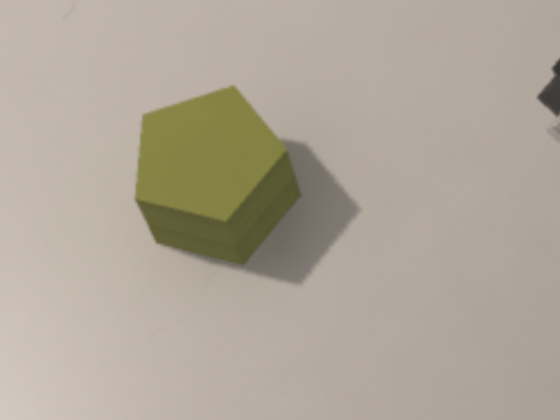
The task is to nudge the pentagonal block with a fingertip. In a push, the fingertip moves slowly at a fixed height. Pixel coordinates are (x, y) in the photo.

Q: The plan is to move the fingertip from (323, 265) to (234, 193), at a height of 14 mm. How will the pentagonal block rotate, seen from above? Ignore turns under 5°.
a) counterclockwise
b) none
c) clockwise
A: b
